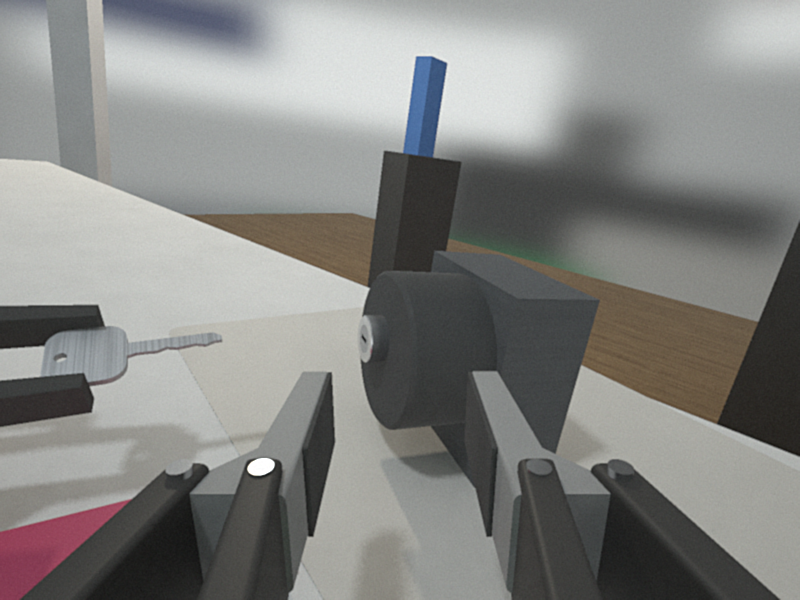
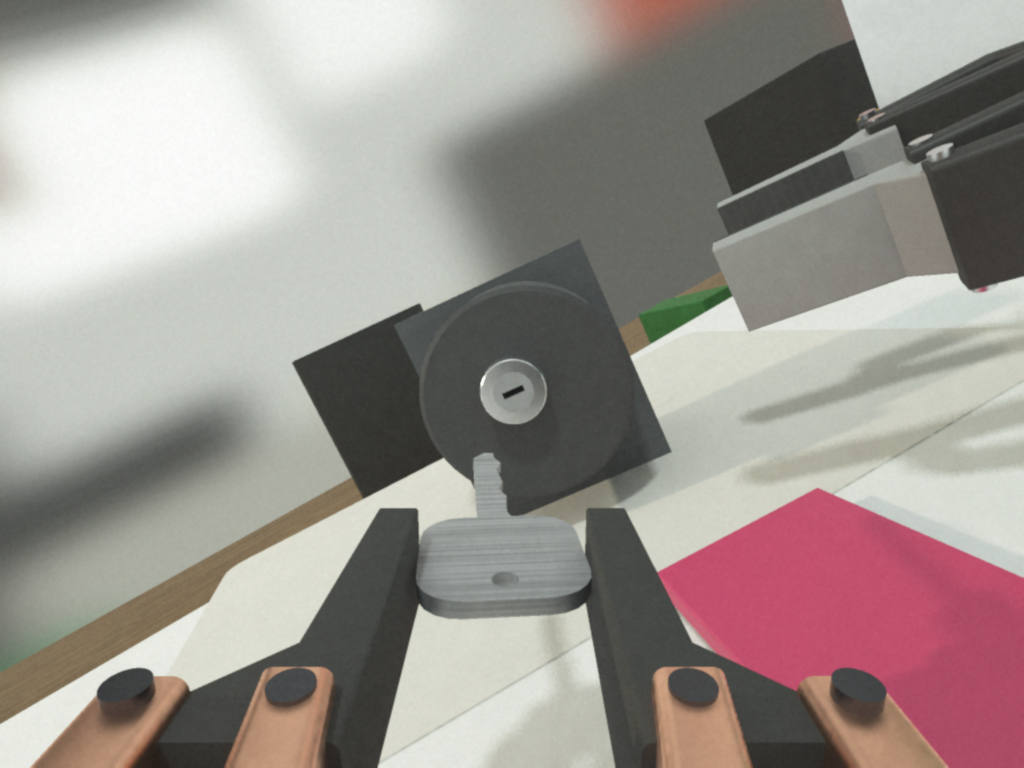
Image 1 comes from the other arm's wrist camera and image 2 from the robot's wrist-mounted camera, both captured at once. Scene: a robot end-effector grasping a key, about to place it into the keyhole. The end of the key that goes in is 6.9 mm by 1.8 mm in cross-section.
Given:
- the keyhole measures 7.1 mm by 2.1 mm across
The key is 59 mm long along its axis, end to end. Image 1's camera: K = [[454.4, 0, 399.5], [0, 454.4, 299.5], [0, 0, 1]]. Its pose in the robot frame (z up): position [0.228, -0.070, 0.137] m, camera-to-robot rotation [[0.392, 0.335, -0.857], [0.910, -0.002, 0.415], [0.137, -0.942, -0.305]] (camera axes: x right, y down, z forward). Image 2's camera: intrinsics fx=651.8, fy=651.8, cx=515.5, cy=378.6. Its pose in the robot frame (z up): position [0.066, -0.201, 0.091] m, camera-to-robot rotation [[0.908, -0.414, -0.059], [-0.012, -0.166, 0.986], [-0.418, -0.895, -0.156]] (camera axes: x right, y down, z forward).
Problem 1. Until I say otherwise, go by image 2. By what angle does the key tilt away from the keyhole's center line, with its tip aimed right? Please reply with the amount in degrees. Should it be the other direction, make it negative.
-7

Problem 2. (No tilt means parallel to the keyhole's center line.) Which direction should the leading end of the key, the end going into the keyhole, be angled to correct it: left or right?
right

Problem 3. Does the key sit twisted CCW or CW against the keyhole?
It sits twisted 25° CW.

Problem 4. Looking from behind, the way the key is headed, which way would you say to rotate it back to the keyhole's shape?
Counterclockwise.

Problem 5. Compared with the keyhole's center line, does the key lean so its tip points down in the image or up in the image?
Up

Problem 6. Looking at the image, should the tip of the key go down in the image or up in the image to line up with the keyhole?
Up

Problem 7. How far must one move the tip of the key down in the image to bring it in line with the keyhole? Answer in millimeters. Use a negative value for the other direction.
-3

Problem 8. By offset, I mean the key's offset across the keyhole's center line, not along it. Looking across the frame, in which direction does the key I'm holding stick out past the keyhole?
To the left.

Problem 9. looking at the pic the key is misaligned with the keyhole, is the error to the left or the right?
to the left

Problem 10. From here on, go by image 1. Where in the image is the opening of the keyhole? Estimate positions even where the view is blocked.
x=364, y=338

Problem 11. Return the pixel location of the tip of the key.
x=222, y=338

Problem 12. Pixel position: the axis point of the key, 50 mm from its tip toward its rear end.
x=75, y=358

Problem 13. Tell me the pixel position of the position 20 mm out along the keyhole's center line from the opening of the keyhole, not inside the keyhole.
x=319, y=339

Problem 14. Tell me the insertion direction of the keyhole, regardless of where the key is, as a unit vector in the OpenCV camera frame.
[0.93, 0.01, 0.38]

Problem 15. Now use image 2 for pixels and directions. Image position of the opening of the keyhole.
x=513, y=392

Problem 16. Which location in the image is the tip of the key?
x=488, y=456

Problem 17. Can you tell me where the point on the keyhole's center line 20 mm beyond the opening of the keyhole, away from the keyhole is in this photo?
x=511, y=406

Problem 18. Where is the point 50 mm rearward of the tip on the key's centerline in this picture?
x=503, y=572

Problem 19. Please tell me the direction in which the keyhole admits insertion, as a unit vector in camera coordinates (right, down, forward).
[0.03, -0.18, 0.98]

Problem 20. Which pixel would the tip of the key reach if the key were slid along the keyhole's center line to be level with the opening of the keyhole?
x=501, y=400

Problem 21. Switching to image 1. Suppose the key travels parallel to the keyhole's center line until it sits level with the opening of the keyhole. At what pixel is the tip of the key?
x=361, y=336
